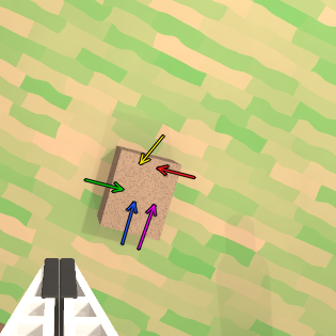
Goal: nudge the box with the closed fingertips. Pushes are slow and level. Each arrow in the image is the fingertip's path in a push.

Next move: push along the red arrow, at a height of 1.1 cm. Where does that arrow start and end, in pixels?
From (194, 177) to (158, 168)

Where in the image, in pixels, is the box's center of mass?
(137, 191)

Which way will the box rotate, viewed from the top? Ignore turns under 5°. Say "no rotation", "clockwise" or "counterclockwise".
counterclockwise
